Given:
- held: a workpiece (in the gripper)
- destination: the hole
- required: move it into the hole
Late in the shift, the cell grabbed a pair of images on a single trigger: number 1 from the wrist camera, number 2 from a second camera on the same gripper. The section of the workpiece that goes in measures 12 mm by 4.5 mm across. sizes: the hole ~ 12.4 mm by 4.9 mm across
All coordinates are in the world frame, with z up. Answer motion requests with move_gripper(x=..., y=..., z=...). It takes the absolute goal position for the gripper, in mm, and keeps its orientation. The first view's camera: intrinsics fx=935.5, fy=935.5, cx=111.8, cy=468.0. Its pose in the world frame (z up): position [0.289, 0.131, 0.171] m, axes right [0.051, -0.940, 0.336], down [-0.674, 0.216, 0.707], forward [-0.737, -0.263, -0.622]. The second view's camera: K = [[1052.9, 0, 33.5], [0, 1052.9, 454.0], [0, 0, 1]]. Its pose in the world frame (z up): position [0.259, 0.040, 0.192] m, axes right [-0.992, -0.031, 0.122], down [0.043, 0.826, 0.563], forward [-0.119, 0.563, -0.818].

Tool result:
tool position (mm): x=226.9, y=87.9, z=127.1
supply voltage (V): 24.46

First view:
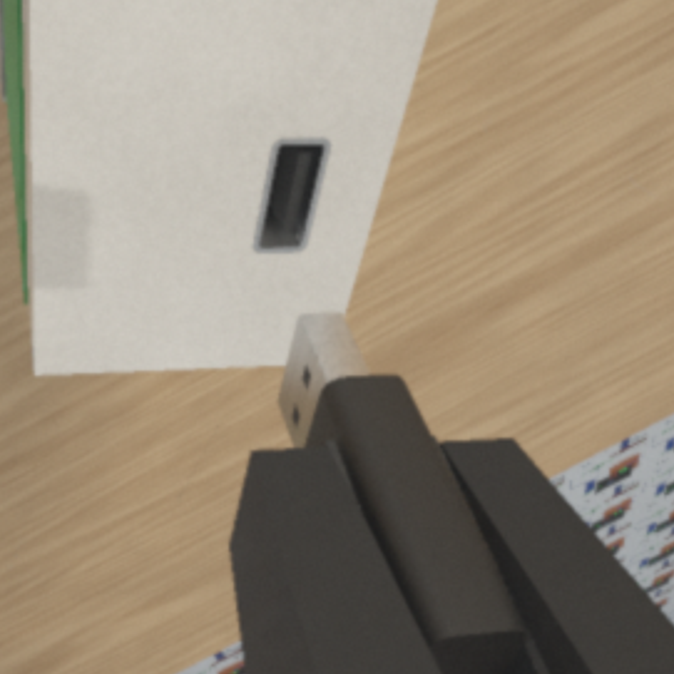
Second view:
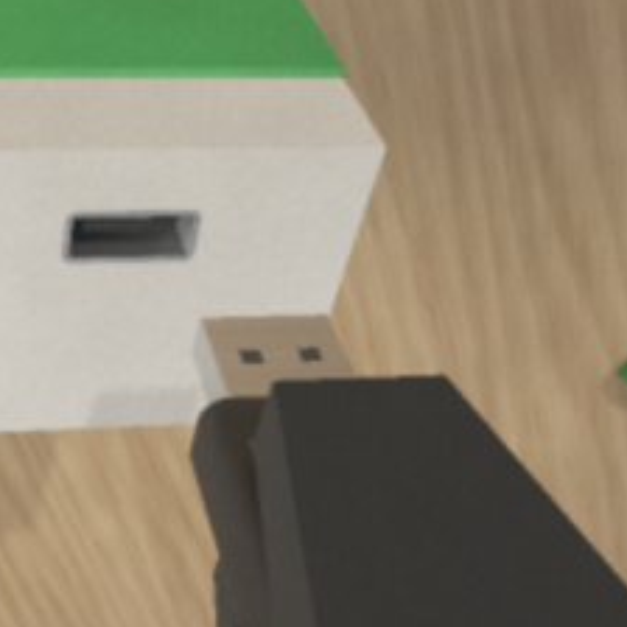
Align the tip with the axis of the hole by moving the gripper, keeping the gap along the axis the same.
move_gripper(x=236.2, y=87.8, z=127.1)
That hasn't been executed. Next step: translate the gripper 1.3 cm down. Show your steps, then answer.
Now at x=226.9, y=87.9, z=127.1
Move by x=0.0, y=0.0, z=-13.0
x: 226.9 + 0.0 = 226.9
y: 87.9 + 0.0 = 87.9
z: 127.1 - 13.0 = 114.1
Answer: move_gripper(x=226.9, y=87.9, z=114.1)
